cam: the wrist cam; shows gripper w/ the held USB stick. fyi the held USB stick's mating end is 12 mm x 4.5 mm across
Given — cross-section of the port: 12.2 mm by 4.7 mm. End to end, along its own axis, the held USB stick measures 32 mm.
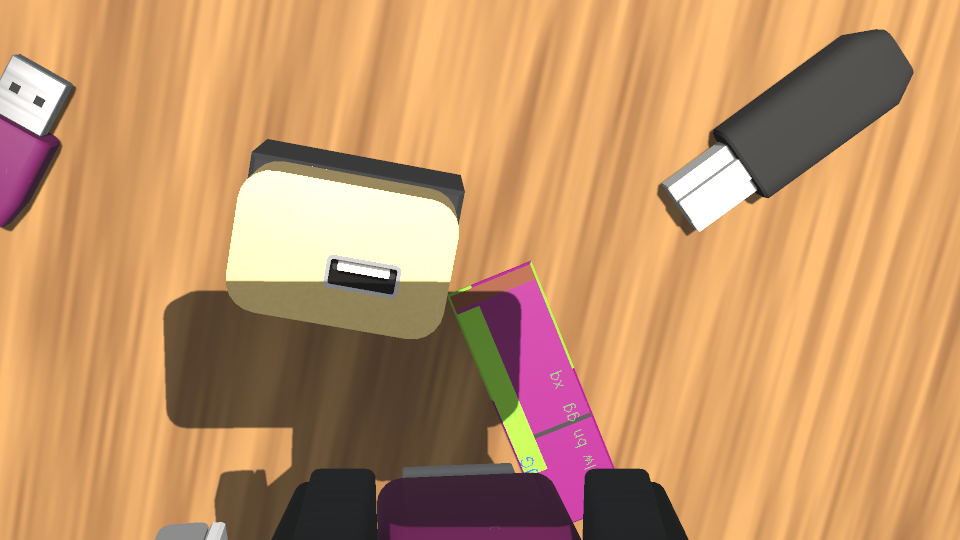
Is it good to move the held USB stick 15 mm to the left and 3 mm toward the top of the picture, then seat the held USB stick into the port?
No. Swing the held USB stick's back end 3° to the left and 4° toward the bottom of the picture, pivoting on its tip. Turn it 11° clockwise, as seen from its back end. Then make that move, and guide it straight in.
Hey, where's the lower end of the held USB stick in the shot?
(457,484)
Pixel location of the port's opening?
(362,276)
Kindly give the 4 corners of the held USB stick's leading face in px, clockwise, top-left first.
(402,466), (511,462), (512,501), (403,506)
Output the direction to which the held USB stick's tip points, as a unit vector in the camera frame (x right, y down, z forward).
[-0.10, -0.15, 0.98]
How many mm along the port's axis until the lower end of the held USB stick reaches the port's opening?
Hard to tell from nearly end-on: roughly 68 to 91 mm. A look from the side would settle it.
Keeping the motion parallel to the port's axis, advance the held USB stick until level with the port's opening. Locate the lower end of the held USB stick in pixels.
(442,292)
